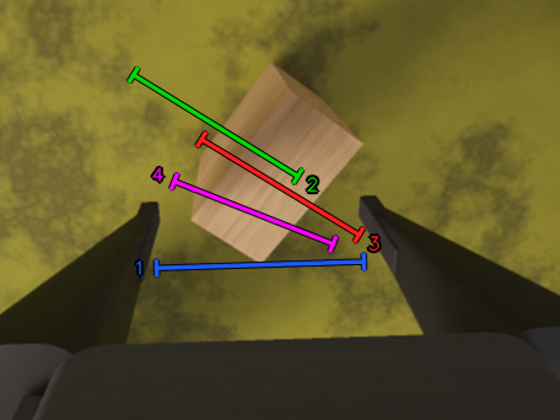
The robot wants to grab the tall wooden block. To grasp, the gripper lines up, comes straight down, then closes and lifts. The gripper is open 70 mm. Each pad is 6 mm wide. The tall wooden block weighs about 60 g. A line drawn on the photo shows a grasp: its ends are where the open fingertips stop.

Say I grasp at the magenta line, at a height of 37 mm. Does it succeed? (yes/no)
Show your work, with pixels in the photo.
Open fingertips: (174, 181) and (333, 244)
Way in: clear.
The fingers overlap it by 24 mm from their tips.
Width at the pads: 30 mm
Once gripped, the pads press on it head-on.
Weight: about 60 g
Center of mass: (266, 151), 25 mm horizontally from the middle of where it's gripped
The pads can hold that.
Answer: yes
